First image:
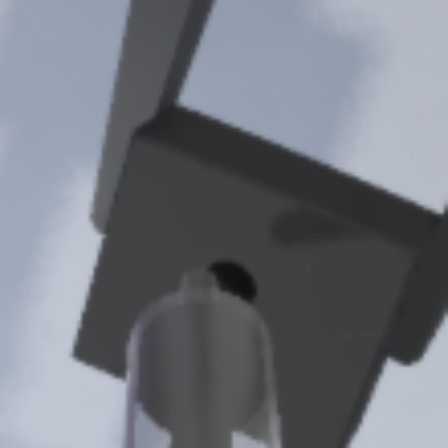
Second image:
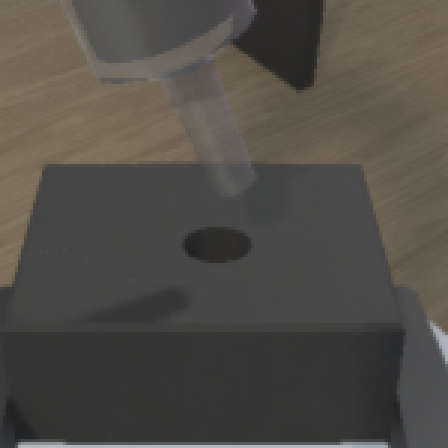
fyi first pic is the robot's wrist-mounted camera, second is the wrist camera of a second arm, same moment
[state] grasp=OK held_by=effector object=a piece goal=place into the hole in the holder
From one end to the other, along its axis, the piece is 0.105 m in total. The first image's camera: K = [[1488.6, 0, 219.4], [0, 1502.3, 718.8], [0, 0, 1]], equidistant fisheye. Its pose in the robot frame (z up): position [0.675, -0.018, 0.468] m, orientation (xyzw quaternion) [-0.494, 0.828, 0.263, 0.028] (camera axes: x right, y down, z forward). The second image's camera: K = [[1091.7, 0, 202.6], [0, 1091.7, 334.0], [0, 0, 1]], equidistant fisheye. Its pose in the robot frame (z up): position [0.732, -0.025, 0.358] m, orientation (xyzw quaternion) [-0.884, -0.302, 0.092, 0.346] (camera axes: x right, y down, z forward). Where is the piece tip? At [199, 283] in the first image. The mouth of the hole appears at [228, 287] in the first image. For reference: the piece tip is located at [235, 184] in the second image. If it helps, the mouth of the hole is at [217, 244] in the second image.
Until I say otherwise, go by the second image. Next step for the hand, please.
Tilt the piece's back end 21.0 deg right, pivoting on its tip. Move the piece 0.002 m left and 0.004 m away from the camera. Then slide it straight in.
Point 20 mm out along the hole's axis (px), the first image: [177, 342]
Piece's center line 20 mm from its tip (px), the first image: [200, 359]
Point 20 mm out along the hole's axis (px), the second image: [218, 85]
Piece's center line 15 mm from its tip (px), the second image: [184, 64]
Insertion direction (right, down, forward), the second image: [0.00, 0.81, 0.59]
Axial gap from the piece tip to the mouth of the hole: 0.010 m
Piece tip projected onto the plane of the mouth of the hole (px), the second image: [233, 262]
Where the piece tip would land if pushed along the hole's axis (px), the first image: [224, 258]
